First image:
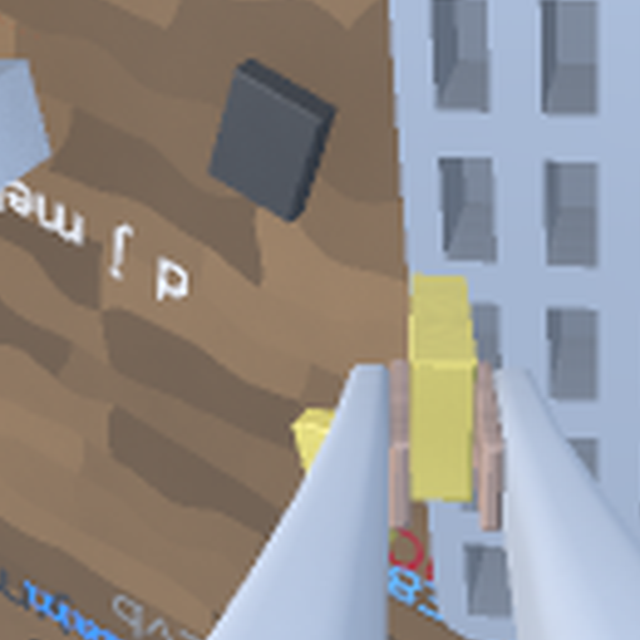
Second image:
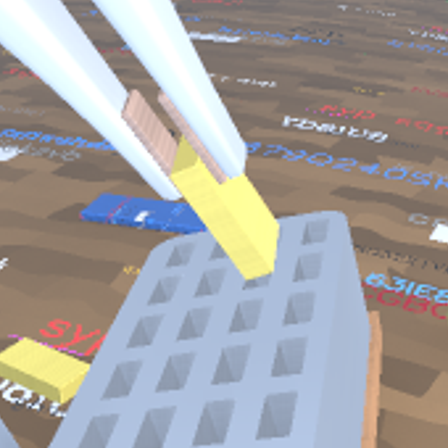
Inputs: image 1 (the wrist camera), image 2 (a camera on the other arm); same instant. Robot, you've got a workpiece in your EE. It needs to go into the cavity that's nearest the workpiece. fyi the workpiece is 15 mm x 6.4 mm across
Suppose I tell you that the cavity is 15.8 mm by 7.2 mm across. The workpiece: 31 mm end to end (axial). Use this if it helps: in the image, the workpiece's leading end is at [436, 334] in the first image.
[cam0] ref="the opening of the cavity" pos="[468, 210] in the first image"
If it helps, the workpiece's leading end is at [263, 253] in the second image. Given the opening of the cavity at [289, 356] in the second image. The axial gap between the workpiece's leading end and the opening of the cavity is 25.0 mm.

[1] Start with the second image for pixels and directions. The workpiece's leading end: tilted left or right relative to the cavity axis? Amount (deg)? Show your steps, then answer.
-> Leading end at [263, 253]
30 mm back along its center line: [191, 152]
If it were straight, that would be at [227, 124]
The difference has a component of 41.0 px left
At about 5.02 px/mm, that's 41.0 / 5.02 = 8.2 mm
Its tail end leans asin(8.2 / 30) = 16° that way, so its leading end points right
=> 16° right
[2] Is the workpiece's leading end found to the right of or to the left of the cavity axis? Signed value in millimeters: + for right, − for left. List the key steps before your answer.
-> Leading end at [263, 253], cavity at [289, 356]
Gap along the axis ≈ 25.0 mm
Pushed straight in, it lands at [290, 349]
Its miss has a component of 2.0 px right
Scale that way ≈ 4.37 px/mm
Offset = 2.0 / 4.37 = 0.5 mm
=> 0.5
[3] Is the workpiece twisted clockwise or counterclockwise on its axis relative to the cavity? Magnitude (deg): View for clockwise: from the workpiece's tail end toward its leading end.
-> 4° clockwise
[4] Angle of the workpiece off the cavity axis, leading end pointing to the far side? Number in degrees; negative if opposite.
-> 12
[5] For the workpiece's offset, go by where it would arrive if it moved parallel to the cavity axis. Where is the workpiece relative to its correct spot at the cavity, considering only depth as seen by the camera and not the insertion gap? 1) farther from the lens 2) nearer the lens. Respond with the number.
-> 1
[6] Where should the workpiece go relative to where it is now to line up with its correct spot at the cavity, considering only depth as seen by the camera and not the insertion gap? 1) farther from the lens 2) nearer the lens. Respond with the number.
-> 2
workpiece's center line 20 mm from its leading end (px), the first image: [439, 394]
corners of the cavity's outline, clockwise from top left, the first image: [438, 156], [492, 158], [497, 262], [444, 260]
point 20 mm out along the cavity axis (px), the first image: [440, 291]
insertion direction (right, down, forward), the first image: [0.13, -0.45, 0.88]
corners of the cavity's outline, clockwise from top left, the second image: [278, 340], [308, 336], [301, 373], [270, 377]
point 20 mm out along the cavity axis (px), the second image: [268, 279]
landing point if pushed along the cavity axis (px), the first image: [471, 229]
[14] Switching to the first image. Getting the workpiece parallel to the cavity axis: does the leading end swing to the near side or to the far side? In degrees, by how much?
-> 19° to the near side
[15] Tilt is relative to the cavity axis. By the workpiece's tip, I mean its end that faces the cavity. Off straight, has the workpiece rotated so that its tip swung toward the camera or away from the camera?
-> Away from the camera
